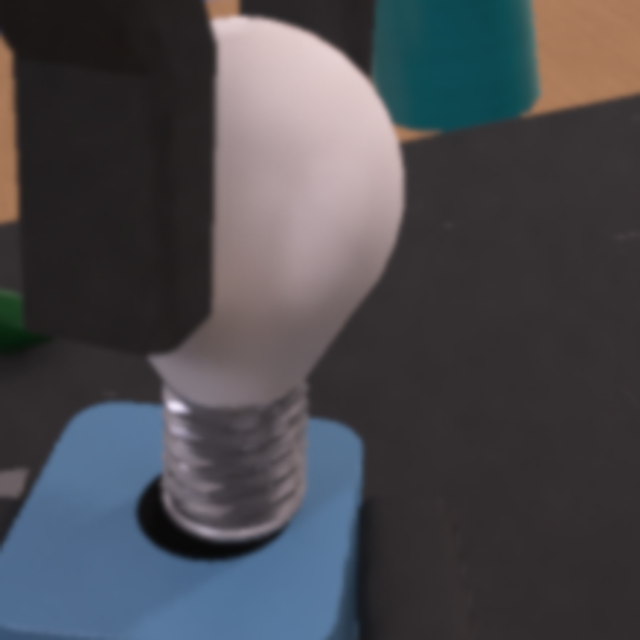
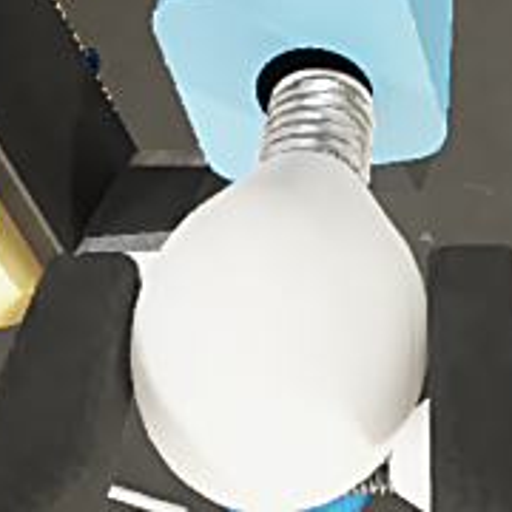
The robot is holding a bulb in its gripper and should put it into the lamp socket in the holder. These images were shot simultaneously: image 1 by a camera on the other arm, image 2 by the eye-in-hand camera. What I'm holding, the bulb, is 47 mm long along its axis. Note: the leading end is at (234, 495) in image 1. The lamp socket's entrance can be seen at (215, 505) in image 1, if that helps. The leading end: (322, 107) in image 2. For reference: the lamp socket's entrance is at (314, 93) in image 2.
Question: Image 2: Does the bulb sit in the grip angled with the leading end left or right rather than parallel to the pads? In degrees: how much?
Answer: right, 4°
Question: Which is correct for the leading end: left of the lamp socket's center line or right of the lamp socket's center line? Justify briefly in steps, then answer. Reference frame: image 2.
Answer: Leading end at (322, 107), lamp socket at (314, 93)
Gap along the axis ≈ 0.7 mm
Pushed straight in, it lands at (323, 103)
Its miss has a component of 10.7 px right
Scale that way ≈ 7.86 px/mm
Offset = 10.7 / 7.86 = 1.4 mm
Answer: right
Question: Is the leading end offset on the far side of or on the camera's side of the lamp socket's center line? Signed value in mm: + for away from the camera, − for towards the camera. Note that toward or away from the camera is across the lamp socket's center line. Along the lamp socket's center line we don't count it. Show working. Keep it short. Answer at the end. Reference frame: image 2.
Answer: Image 2: leading end at (322, 107), lamp socket at (314, 93)
Image 1: leading end at (234, 495), lamp socket at (215, 505)
Let g be the gap along the axis, d the offset away from image 2's camera, and s the offset to the right in image 2
s ≈ 1.4 mm
In image 2 it looks 1.4 mm out along the axis: 0.69 g + 0.72 d = 1.4
In image 1 it looks 0.8 mm out along the axis: 0.8 g - 0.35 d + 0.49 s = 0.8
Solving: g = 0.7 mm, d = 1.3 mm
Answer: 1.3
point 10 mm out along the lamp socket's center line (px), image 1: (215, 411)
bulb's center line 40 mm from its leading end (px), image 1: (238, 99)
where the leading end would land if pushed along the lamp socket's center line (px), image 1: (234, 502)
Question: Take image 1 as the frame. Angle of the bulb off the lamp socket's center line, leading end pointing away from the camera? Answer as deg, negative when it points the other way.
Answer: 0
